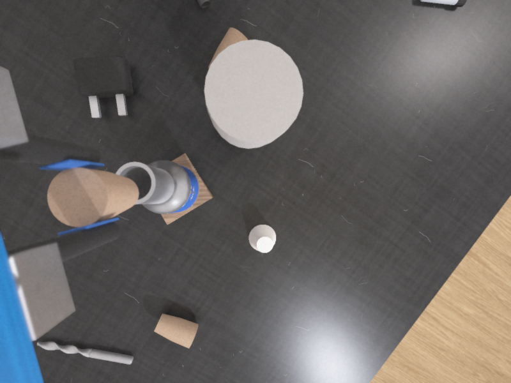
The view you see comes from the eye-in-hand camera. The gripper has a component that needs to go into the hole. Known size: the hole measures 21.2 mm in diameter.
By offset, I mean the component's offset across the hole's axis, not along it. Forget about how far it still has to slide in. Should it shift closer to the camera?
No

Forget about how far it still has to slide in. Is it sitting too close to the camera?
Yes

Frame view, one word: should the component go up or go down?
up

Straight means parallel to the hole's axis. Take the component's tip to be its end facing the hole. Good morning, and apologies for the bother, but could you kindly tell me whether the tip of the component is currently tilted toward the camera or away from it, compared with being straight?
Away

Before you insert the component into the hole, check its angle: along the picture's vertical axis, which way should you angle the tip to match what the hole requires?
Down

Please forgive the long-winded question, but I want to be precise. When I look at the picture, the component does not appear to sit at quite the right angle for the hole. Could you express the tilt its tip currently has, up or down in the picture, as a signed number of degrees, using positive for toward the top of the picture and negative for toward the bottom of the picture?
+3°

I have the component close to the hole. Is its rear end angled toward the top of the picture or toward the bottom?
Bottom
